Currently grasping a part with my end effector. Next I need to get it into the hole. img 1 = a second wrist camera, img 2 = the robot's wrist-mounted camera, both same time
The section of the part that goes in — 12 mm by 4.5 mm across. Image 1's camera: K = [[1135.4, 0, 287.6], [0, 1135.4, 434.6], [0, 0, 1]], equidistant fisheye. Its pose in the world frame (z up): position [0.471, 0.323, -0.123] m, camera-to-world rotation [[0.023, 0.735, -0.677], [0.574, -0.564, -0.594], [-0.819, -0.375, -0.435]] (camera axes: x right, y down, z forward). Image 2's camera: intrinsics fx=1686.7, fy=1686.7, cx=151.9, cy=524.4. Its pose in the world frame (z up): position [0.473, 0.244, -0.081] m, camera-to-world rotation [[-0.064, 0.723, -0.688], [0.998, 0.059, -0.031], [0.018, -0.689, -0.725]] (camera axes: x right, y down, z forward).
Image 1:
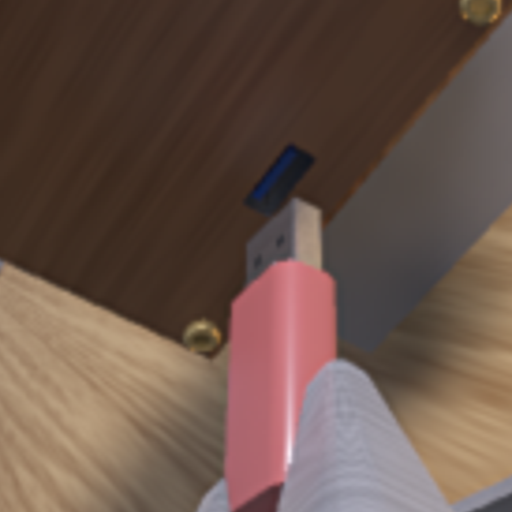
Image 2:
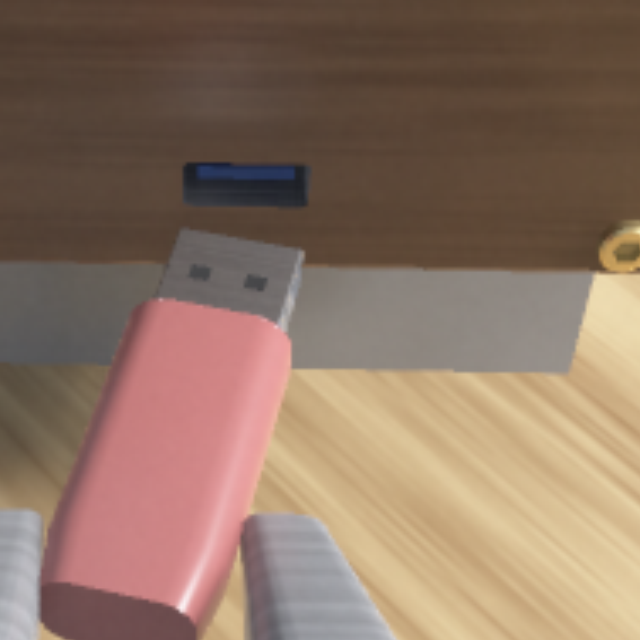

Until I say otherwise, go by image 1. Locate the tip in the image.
(283,226)
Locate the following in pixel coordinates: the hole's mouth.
(279,181)
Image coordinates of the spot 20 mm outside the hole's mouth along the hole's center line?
(286,259)
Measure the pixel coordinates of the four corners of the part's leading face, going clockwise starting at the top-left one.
(246,242), (294,196), (321,209), (272,253)
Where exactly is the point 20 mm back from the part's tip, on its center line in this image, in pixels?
(281,342)
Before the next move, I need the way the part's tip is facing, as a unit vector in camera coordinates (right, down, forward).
[0.01, -0.86, 0.50]
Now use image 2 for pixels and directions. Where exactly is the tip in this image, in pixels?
(240,254)
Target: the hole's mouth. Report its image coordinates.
(246,185)
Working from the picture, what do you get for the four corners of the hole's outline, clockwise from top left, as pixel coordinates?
(183,162), (311,164), (307,207), (181,205)
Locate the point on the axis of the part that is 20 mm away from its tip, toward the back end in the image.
(189,405)
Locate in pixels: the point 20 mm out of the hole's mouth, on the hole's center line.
(252,313)
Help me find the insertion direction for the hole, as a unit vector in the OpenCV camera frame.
[0.01, -0.72, 0.69]
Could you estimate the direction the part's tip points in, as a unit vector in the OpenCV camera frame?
[0.26, -0.76, 0.59]
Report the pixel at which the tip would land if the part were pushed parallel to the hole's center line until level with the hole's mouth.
(237,190)
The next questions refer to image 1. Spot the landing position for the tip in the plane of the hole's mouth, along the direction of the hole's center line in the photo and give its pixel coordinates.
(279,186)
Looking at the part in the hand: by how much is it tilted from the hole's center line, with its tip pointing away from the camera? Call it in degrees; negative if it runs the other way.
-15
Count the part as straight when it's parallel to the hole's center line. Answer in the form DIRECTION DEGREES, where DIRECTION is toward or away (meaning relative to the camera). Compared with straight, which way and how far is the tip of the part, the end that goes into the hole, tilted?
toward 15
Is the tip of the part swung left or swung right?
It's swung right.
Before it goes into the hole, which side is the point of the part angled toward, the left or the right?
It's angled toward the right.
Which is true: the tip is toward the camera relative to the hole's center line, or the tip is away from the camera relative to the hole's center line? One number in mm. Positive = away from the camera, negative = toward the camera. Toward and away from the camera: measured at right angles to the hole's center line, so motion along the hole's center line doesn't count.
1.0
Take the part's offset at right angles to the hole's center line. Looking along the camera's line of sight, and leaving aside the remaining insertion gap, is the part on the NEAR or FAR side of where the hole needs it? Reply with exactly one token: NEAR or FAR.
FAR
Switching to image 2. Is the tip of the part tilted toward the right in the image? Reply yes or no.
yes
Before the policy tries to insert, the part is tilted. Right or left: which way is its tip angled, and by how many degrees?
Right, 15 degrees
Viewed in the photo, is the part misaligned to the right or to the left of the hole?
Left
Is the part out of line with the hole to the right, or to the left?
left
